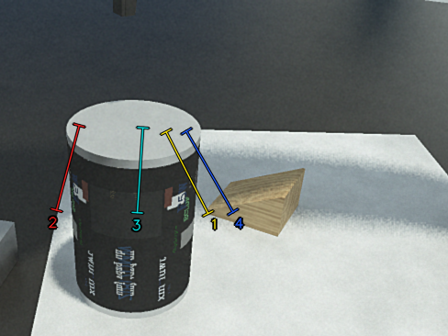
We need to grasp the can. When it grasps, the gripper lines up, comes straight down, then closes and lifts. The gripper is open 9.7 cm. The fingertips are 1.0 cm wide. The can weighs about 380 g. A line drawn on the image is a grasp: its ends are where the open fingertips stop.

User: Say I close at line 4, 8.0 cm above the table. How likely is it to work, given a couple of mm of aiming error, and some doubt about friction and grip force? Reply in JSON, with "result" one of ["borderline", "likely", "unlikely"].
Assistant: {"result": "unlikely"}
